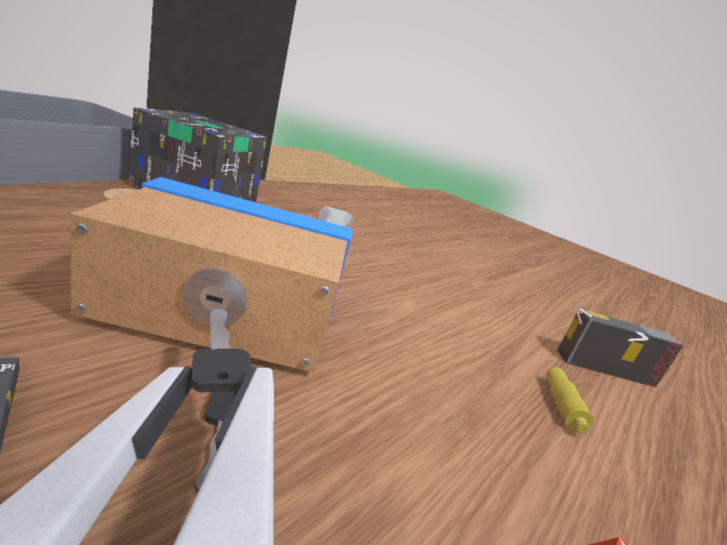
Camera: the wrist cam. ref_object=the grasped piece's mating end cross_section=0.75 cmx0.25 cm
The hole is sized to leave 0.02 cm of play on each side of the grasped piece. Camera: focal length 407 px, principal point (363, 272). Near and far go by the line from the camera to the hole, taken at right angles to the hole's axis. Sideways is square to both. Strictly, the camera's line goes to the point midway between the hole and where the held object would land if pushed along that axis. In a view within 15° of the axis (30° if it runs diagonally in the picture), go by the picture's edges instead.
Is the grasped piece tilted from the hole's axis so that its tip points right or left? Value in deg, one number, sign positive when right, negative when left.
-18

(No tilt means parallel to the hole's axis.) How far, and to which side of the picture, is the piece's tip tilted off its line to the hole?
18° to the left

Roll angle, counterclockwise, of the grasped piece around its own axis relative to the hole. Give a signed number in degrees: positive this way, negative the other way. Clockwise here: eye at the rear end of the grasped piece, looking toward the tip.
3

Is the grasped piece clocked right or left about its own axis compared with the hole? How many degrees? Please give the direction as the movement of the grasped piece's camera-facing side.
3 degrees left

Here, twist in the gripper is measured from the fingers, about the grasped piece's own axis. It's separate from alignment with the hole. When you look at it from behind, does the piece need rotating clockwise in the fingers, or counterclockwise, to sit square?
counterclockwise
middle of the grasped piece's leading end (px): (218, 311)
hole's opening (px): (214, 299)
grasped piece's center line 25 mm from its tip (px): (220, 342)
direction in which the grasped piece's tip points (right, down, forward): [-0.33, -0.42, 0.84]
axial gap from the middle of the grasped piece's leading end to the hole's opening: 8.2 mm
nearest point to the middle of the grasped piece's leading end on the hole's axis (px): (207, 306)
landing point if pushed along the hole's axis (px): (225, 302)
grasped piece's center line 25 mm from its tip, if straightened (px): (196, 340)
